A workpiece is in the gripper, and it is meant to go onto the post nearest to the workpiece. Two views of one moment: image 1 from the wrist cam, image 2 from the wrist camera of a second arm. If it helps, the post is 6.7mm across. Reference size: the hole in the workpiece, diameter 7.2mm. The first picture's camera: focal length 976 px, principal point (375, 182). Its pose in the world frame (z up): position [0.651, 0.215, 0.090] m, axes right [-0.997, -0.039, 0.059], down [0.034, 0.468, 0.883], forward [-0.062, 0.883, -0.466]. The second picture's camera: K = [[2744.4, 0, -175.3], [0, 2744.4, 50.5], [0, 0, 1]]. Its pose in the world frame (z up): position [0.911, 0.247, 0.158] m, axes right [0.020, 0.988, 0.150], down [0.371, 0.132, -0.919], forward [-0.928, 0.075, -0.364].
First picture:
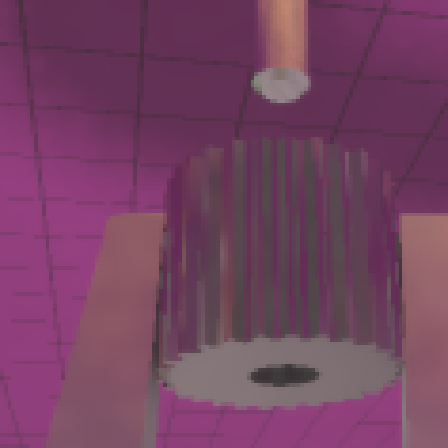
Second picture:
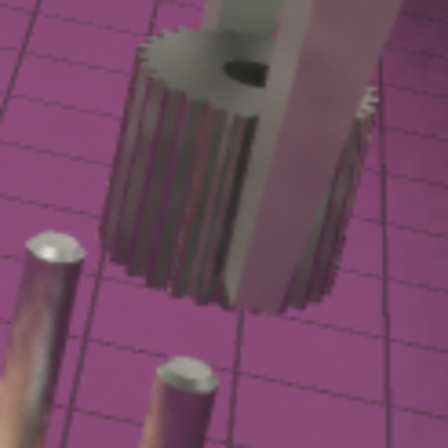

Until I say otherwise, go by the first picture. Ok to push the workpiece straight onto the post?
Yes. It's lined up and straight, so slide it straight on.
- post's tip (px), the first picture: (281, 91)
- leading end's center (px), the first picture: (281, 191)
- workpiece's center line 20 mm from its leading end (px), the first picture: (283, 368)
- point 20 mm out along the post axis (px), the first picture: (284, 248)
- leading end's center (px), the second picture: (215, 257)
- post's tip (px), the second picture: (189, 368)
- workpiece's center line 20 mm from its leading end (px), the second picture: (255, 81)
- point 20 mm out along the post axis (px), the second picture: (228, 198)
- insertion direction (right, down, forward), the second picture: [-0.15, 0.92, 0.36]
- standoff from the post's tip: 1.32 cm
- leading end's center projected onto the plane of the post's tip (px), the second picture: (189, 368)
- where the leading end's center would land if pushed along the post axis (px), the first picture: (279, 91)
